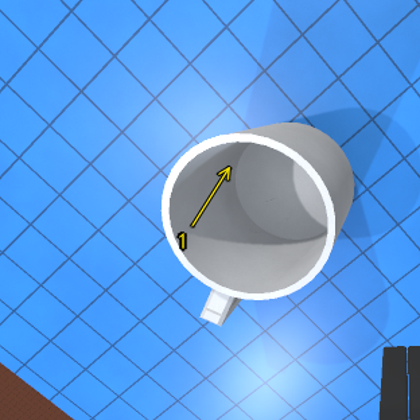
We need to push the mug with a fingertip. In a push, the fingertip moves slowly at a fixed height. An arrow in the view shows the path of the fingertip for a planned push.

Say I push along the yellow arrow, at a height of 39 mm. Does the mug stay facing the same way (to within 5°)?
No
